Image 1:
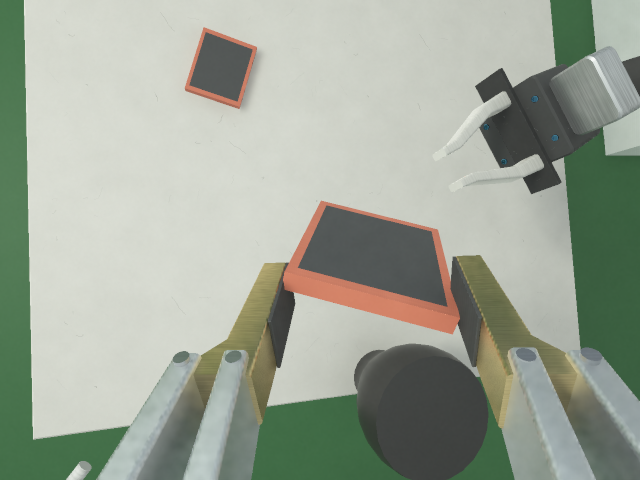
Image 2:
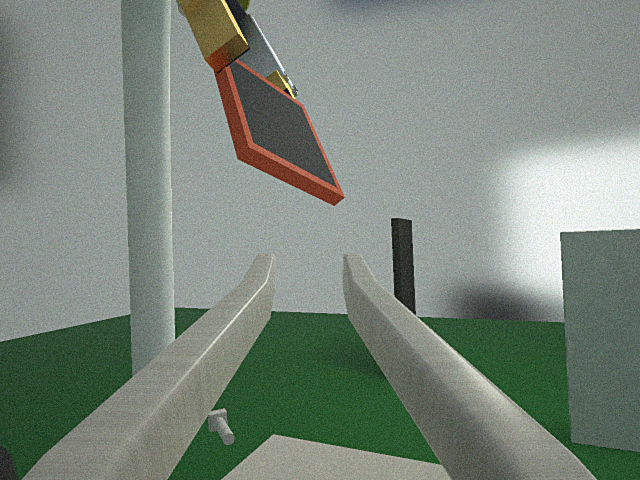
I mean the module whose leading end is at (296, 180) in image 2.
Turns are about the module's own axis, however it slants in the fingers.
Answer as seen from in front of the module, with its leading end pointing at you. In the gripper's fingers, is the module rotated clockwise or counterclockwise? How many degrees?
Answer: counterclockwise, 16.4°
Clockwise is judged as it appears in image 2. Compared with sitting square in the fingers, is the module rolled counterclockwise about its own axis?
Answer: yes
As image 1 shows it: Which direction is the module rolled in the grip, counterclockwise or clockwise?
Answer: clockwise
